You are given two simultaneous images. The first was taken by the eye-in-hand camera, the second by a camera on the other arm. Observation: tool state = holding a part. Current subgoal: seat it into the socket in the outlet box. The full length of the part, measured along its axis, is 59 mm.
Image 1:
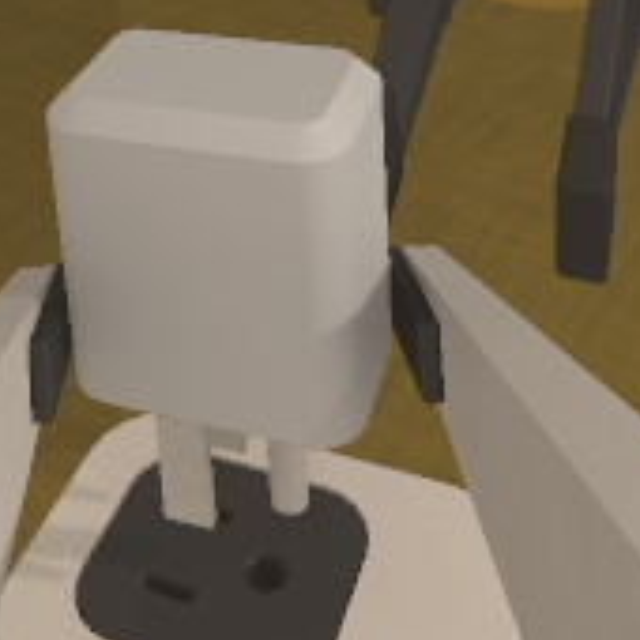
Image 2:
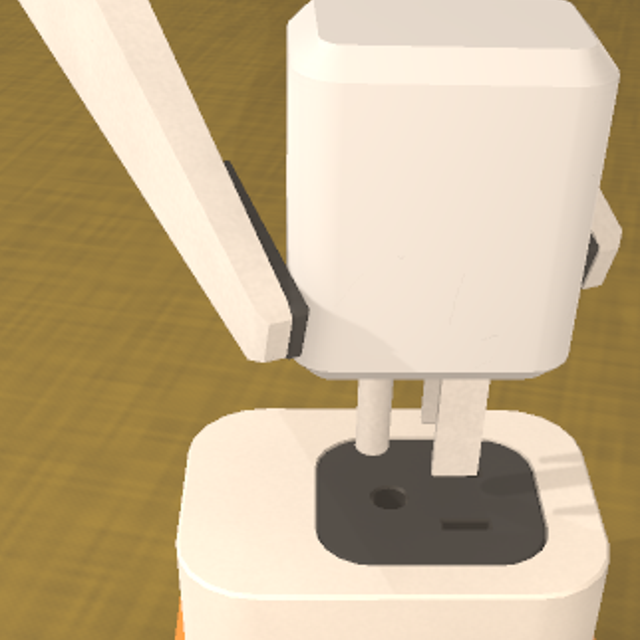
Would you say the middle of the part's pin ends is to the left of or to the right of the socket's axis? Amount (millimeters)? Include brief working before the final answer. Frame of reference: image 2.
Leading end at [412, 447], socket at [428, 497]
Gap along the axis ≈ 10.3 mm
Pushed straight in, it lands at [408, 504]
Its miss has a component of 19.1 px to the left
Scale that way ≈ 6.68 px/mm
Offset = 19.1 / 6.68 = 2.9 mm
Answer: left, 2.9 mm

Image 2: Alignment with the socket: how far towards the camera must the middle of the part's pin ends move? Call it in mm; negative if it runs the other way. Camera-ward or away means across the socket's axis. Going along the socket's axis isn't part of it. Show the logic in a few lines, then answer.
Image 2: leading end at [412, 447], socket at [428, 497]
Image 1: leading end at [246, 492], socket at [223, 559]
Let g be the gap along the axis, d the offset away from image 2's camera, and s the offset to the right in image 2
s ≈ -2.9 mm
In image 2 it looks 6.9 mm out along the axis: 0.79 g + 0.61 d + 0.01 s = 6.9
In image 1 it looks 7.1 mm out along the axis: 0.68 g - 0.62 d + 0.39 s = 7.1
Solving: g = 10.3 mm, d = -2.0 mm
Answer: -2.0

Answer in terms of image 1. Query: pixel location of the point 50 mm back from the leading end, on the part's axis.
[217, 142]

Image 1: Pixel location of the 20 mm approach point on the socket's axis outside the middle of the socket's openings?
[214, 433]

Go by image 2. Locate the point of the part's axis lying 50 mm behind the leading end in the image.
[444, 100]

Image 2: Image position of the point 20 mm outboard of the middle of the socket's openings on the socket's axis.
[437, 384]

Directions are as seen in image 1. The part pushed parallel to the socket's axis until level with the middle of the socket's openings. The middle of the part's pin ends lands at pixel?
[250, 555]
